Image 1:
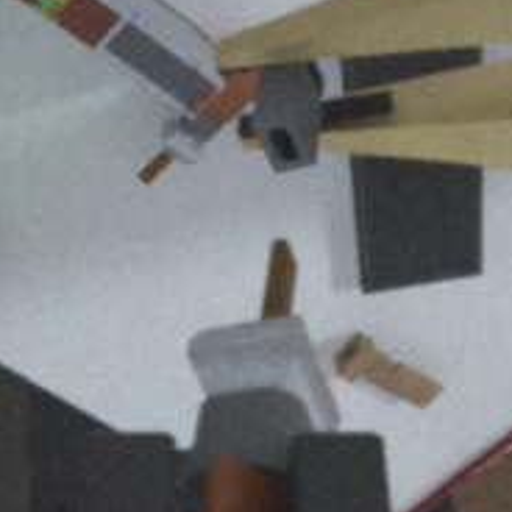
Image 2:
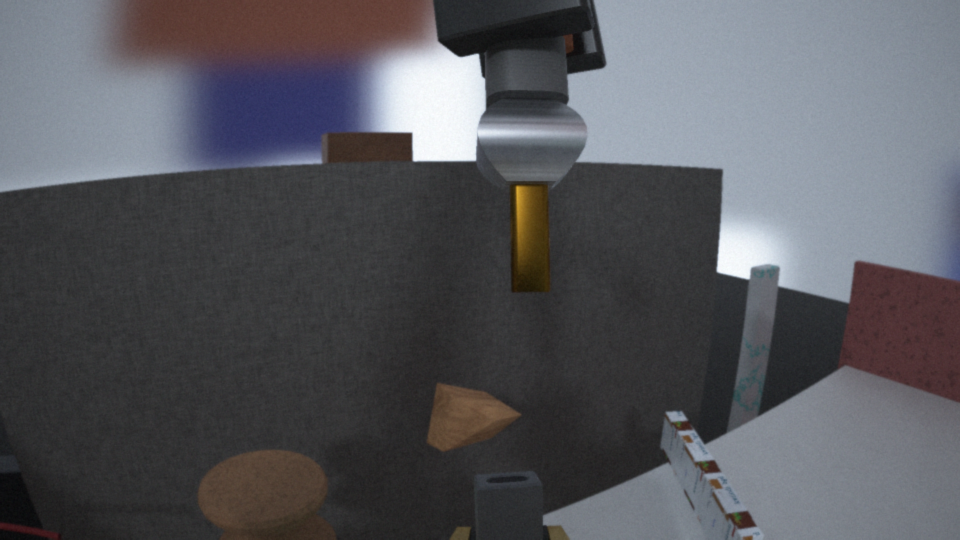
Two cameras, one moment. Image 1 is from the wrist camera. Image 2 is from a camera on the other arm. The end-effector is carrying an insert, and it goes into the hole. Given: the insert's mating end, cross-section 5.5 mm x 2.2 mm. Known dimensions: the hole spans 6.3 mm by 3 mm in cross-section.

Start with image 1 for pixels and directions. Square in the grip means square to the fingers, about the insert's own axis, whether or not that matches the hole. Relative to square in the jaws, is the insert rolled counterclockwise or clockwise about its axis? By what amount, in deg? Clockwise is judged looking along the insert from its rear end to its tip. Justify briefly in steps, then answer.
Across its tip, its midline runs from (276, 255) to (293, 253)
Square in the fingers, that would run from (275, 253) to (294, 255)
So it's rolled about 21° counterclockwise
Final answer: counterclockwise, 21°
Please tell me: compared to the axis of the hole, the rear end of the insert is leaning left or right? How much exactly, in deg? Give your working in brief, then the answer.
Tip at (284, 254)
30 mm back along its center line: (256, 447)
If it were straight, that would be at (260, 451)
The difference has a component of 4.8 px left
At about 9.71 px/mm, that's 4.8 / 9.71 = 0.5 mm
Its rear end leans asin(0.5 / 30) = 1° that way, so its tip points right
Final answer: left, 1°
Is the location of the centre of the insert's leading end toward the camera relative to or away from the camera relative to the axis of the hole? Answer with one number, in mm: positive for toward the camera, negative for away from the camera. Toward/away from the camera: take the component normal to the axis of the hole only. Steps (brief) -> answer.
Image 1: tip at (284, 254), hole at (283, 145)
Image 2: tip at (531, 292), hole at (507, 478)
Let g be the gap along the axis, d the offset away from image 1's camera, and s the offset to the right in image 1
s ≈ 1.9 mm
In image 1 it looks 13.0 mm out along the axis: 0.61 g + 0.8 d - 0.01 s = 13.0
In image 2 it looks 25.1 mm out along the axis: 0.94 g + 0.11 d - 0.32 s = 25.1
Solving: g = 27.9 mm, d = -5.0 mm
Final answer: 5.0
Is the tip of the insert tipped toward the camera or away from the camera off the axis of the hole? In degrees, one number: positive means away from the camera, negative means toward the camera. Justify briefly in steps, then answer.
If it were straight, the insert would be seen about 43° from end-on
It's seen about 42° from end-on
Its rear end leans 43 - 42 = 1° toward the camera, so its tip points away from the camera
Final answer: 1
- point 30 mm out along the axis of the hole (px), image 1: (264, 293)
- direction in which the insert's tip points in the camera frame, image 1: [0.15, -0.80, 0.58]
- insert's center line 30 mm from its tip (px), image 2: (525, 88)
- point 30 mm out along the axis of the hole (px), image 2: (501, 278)
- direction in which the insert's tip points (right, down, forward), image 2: [0.01, 1.00, -0.07]
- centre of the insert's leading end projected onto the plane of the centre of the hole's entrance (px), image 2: (535, 485)
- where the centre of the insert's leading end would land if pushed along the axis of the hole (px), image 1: (300, 120)
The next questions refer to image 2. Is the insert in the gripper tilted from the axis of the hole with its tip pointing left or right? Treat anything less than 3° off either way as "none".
none
